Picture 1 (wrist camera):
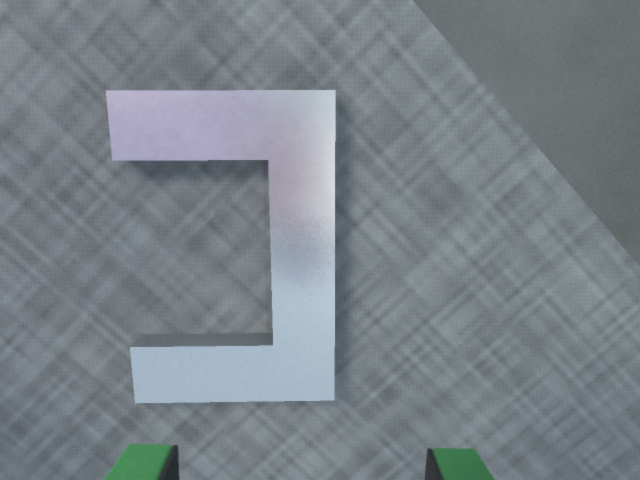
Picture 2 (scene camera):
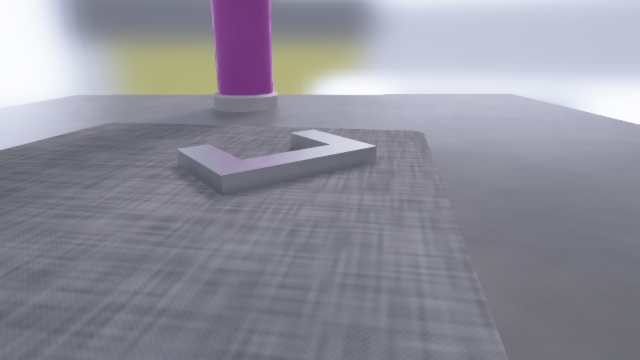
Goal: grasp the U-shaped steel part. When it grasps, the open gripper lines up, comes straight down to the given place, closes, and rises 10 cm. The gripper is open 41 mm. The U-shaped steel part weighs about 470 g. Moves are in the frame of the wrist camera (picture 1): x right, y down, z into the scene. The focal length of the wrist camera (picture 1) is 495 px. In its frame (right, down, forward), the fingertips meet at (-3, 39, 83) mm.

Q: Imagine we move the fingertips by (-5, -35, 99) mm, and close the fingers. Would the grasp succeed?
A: Yes

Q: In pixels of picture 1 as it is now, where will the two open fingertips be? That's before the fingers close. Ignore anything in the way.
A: (241, 249) and (353, 251)

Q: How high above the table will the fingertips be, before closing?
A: 7 mm

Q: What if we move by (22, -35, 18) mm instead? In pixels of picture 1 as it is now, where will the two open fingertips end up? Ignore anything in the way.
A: (312, 258) and (512, 262)

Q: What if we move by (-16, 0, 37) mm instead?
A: (157, 399) and (327, 401)
